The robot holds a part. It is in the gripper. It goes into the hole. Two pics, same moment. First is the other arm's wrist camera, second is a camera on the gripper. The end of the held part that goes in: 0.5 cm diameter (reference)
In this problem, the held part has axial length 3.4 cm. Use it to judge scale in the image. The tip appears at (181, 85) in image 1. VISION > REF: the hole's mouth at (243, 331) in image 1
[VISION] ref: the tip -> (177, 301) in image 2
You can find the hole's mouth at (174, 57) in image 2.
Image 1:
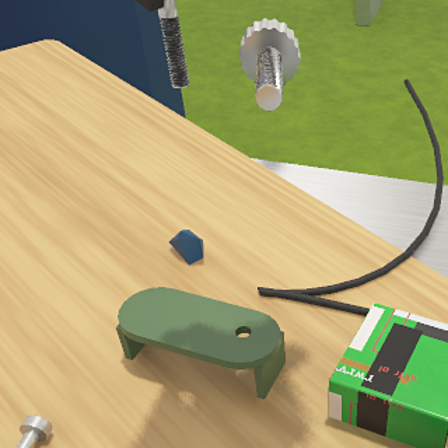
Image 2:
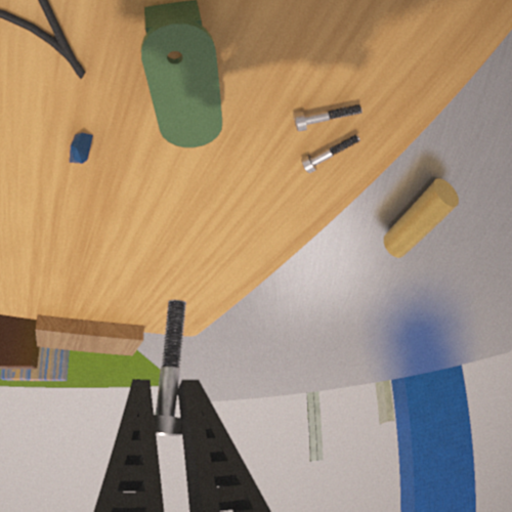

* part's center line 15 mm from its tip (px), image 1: (170, 25)
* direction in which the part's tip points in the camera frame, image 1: [0.03, 0.79, 0.61]
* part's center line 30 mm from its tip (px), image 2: (164, 419)
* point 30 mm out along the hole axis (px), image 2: (179, 112)
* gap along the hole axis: 87 mm
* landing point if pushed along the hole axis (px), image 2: (168, 84)
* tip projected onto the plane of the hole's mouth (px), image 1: (219, 316)
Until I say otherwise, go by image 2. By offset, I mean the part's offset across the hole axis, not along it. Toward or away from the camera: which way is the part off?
Away from the camera
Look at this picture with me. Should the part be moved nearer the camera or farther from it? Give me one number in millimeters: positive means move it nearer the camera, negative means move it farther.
+12 mm
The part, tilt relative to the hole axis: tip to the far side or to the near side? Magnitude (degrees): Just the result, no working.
near side, 6°
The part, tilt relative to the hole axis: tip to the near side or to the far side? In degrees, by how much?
near side, 6°
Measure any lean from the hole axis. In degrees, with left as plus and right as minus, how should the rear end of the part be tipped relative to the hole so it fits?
-6°
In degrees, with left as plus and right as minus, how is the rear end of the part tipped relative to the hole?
+6°
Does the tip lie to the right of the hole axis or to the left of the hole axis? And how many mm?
left, 3 mm
